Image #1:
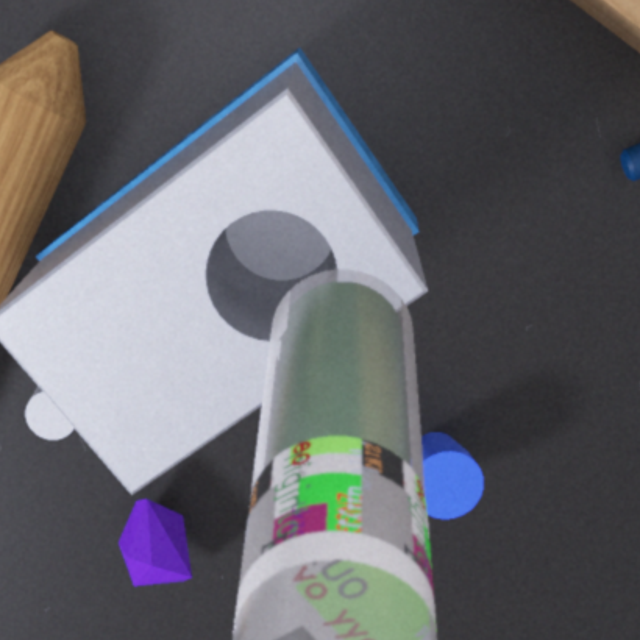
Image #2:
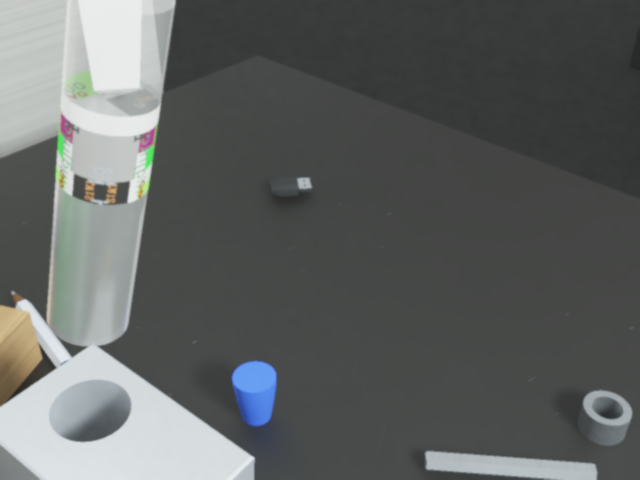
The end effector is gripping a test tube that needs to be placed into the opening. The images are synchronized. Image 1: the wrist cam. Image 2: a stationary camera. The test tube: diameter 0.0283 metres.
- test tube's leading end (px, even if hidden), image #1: (342, 332)
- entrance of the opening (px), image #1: (271, 277)
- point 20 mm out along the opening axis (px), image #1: (267, 301)
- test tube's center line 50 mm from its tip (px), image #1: (338, 471)
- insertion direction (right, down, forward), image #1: [0.02, -0.43, 0.90]
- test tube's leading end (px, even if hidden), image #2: (88, 320)
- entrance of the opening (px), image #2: (90, 409)
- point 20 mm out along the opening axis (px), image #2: (84, 372)
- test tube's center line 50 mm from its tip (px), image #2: (100, 207)
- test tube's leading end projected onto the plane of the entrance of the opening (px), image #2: (97, 377)
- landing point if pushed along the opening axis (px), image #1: (341, 293)

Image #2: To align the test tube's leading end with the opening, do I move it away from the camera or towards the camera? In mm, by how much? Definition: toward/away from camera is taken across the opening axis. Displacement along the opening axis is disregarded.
towards, 15 mm

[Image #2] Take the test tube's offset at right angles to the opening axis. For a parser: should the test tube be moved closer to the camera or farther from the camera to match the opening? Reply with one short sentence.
It should be moved closer to the camera.

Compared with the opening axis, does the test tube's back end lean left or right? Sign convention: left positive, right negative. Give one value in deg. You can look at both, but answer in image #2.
-11

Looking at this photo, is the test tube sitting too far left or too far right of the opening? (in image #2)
It's sitting too far right.
